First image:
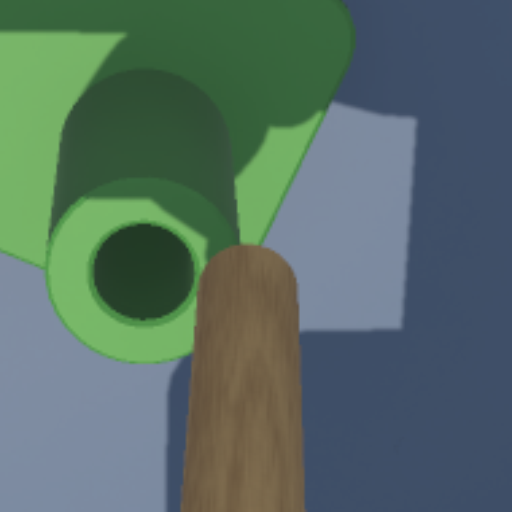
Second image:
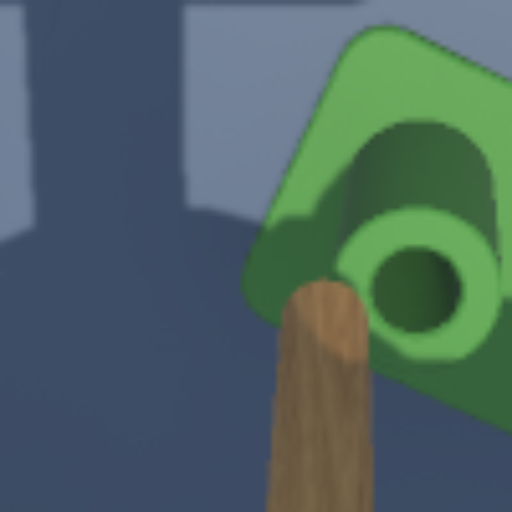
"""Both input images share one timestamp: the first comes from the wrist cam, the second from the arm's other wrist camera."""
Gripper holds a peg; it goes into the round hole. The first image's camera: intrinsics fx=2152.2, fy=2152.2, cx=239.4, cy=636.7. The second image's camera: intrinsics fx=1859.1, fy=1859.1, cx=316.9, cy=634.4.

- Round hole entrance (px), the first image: (143, 274)
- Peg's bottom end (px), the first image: (247, 291)
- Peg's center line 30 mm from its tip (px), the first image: (244, 441)
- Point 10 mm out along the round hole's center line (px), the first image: (143, 317)
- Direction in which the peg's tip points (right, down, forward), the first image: [0.01, -0.51, 0.86]
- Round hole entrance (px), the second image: (416, 293)
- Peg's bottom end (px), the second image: (324, 321)
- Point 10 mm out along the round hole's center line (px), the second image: (415, 328)
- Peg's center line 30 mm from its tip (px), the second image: (321, 449)
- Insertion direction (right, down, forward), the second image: [0.06, -0.50, 0.86]
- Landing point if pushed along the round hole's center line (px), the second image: (328, 299)
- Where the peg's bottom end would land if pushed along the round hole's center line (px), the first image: (245, 264)
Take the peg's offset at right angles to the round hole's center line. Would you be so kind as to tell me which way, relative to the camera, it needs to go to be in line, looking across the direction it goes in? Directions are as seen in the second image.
Toward the camera
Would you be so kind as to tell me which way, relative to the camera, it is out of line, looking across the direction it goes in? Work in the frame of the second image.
Away from the camera
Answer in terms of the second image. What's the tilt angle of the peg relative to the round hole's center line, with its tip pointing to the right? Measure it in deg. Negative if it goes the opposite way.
-3
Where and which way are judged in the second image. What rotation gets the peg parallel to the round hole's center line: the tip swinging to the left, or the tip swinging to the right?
Right
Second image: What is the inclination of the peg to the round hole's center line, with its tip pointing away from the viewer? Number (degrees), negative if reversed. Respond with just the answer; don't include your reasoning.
0
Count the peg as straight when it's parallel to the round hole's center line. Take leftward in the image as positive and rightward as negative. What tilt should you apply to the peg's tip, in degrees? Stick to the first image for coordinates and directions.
3°
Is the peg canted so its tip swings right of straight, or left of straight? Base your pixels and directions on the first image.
Right
